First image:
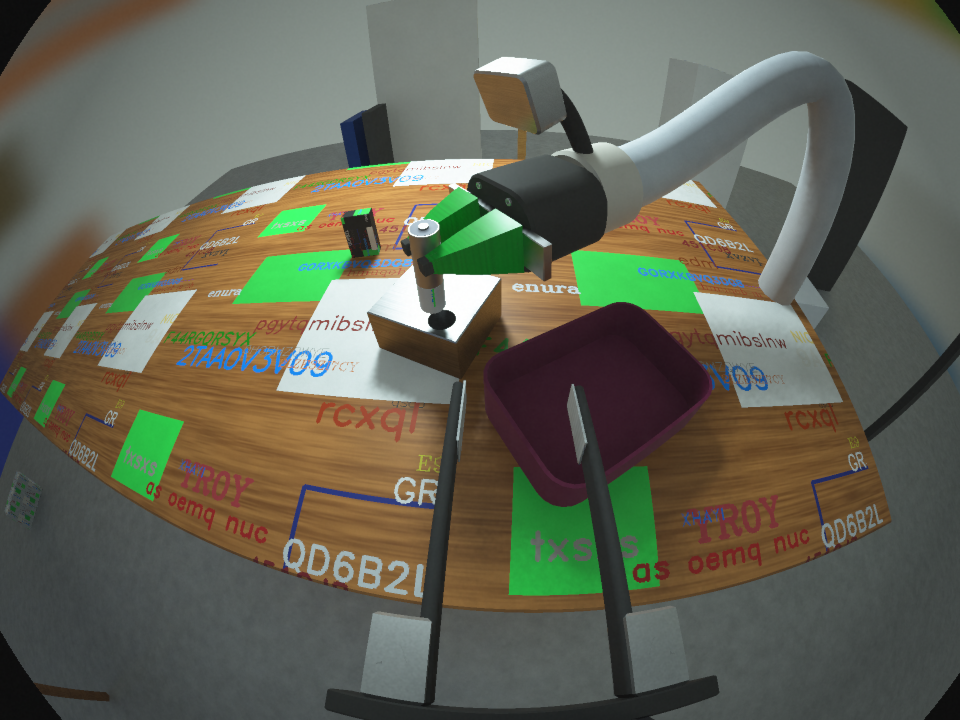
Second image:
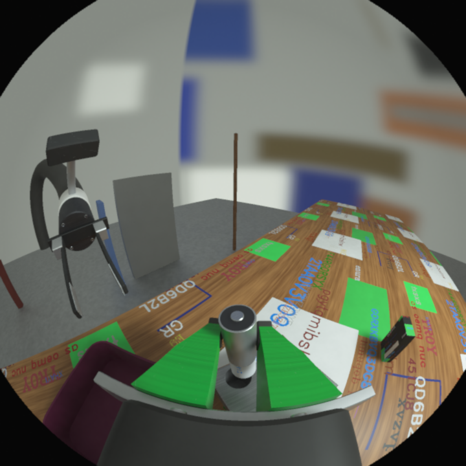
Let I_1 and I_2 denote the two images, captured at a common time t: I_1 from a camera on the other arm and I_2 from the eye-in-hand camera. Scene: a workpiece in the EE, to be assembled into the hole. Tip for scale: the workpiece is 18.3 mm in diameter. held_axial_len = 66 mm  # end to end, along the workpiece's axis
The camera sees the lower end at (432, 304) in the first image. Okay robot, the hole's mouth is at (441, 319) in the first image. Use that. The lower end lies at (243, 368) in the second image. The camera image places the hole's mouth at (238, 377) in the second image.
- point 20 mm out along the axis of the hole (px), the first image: (438, 298)
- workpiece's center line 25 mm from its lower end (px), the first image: (429, 278)
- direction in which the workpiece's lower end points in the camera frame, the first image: [-0.04, 0.57, 0.82]
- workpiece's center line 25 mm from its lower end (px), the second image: (241, 354)
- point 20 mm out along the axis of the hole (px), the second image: (239, 369)
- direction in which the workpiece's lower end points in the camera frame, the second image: [0.09, 0.93, 0.36]
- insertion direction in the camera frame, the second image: [-0.01, 0.93, 0.37]
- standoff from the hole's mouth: 14.0 mm
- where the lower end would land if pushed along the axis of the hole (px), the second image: (242, 373)
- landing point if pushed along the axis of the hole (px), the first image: (435, 318)

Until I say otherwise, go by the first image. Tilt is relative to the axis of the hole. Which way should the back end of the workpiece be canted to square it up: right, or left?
It should be canted left.

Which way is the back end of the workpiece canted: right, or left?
It's canted right.

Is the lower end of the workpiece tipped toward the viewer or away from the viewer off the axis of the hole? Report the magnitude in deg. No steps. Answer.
6° away

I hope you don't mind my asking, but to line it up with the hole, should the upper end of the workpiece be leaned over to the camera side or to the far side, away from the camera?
Far side

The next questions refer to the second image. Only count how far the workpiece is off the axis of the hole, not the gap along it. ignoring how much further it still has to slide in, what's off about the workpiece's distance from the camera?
it's too far

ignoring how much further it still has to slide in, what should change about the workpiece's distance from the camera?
make it closer
